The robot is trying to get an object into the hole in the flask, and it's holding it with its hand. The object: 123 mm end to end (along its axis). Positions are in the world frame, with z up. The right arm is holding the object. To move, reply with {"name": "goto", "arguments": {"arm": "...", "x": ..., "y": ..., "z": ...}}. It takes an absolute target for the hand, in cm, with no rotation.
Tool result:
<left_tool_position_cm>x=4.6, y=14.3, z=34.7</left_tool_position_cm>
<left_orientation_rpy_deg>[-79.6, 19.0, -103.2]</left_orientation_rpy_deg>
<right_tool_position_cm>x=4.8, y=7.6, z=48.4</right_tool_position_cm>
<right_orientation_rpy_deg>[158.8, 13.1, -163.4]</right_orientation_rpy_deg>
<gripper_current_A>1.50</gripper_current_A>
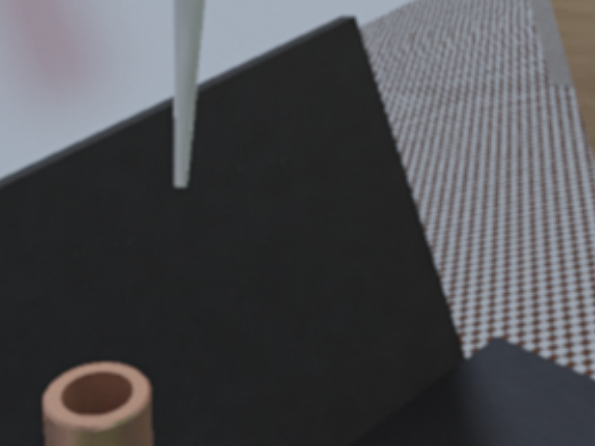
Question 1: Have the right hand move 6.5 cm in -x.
{"name": "goto", "arguments": {"arm": "right", "x": -1.7, "y": 7.6, "z": 48.4}}
